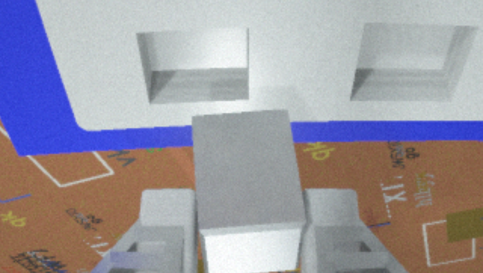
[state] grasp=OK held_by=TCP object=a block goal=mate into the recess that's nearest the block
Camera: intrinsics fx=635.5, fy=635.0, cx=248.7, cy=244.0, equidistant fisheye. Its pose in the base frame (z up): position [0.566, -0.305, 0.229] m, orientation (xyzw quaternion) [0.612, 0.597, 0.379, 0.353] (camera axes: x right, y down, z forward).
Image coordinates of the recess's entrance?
x=195, y=68
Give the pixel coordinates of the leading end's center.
x=239, y=137
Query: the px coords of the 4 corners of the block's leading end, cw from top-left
x=196, y=115, x=282, y=109, x=278, y=158, x=201, y=164
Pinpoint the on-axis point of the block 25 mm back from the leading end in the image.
x=251, y=242
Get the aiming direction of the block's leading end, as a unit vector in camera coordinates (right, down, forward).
[-0.10, -0.88, 0.46]
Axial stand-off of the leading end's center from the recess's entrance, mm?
13.0 mm
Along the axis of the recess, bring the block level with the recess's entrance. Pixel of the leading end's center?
x=237, y=91
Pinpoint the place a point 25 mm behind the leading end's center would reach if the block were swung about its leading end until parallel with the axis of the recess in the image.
x=244, y=242
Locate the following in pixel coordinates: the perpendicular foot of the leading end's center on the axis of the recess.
x=195, y=114
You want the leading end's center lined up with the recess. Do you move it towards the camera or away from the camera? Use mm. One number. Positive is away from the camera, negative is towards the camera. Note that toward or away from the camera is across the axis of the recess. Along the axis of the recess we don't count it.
-8.0
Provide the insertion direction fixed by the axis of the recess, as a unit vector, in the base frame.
[0.00, 0.00, -1.00]
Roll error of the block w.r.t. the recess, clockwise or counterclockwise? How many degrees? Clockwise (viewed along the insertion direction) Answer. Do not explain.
0°
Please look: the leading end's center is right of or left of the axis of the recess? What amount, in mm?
right, 9.1 mm
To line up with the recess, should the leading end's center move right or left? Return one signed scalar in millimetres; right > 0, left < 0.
-9.1
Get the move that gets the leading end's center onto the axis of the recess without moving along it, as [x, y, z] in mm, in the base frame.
[-8.3, -8.9, 0.0]
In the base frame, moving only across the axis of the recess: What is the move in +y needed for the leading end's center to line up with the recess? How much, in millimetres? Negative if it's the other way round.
-8.9
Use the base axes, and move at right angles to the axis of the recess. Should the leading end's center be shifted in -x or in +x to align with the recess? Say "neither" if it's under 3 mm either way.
-x
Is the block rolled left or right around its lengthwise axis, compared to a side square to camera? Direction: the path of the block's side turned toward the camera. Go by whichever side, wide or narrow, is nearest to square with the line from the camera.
right
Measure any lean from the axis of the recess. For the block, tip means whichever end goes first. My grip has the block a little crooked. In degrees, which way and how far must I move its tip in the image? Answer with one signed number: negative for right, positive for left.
-3°
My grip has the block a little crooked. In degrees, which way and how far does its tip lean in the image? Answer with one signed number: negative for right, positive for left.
3°
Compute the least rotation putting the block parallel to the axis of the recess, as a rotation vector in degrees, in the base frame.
[3, 0, 0]
